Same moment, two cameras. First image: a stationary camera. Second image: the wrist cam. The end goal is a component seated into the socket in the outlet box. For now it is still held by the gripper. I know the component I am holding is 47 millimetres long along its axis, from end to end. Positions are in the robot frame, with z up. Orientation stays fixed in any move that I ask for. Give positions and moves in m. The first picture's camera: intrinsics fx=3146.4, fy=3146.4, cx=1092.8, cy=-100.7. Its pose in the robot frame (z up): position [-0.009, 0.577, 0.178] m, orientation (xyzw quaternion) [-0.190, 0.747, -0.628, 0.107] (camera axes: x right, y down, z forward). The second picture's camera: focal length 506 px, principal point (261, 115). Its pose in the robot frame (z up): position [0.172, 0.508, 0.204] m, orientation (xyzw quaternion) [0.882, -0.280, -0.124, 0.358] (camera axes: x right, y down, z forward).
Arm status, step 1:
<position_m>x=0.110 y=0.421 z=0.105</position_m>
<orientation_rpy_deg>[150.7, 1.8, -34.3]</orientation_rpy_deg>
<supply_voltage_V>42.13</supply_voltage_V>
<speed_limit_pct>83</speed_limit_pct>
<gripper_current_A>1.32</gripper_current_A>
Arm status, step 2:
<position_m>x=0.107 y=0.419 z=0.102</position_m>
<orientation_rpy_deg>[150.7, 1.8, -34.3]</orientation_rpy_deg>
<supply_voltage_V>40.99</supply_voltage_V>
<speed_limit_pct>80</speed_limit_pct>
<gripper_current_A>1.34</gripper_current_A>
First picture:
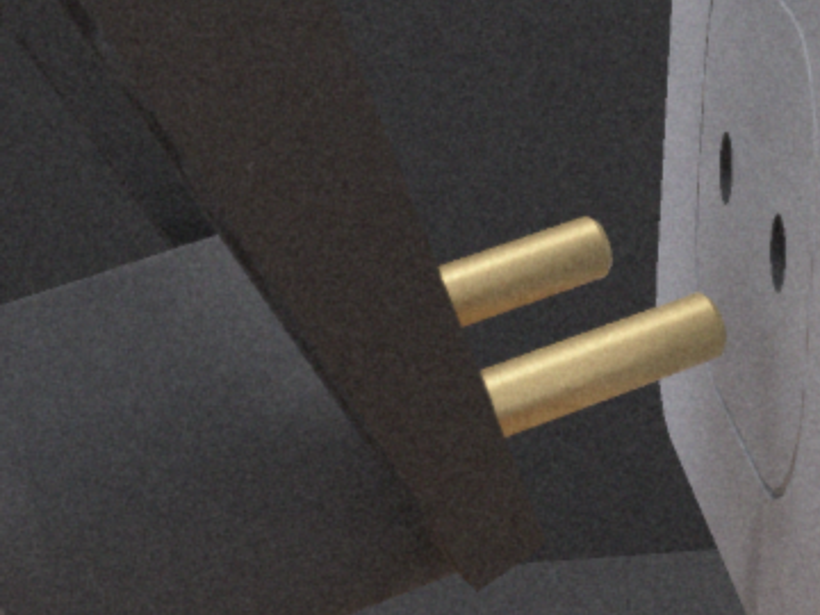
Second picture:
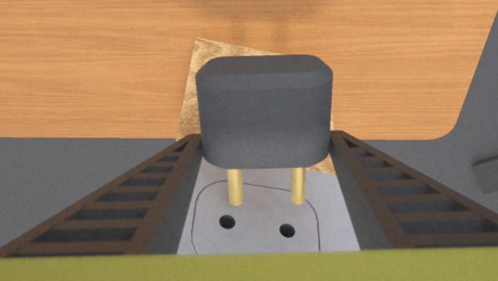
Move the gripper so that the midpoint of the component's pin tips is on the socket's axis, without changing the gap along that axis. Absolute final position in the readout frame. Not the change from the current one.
x=0.106 y=0.420 z=0.108
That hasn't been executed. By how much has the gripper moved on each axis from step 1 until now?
x=-0.003 y=-0.002 z=-0.003
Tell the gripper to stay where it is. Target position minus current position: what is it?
x=0.000 y=0.000 z=0.000
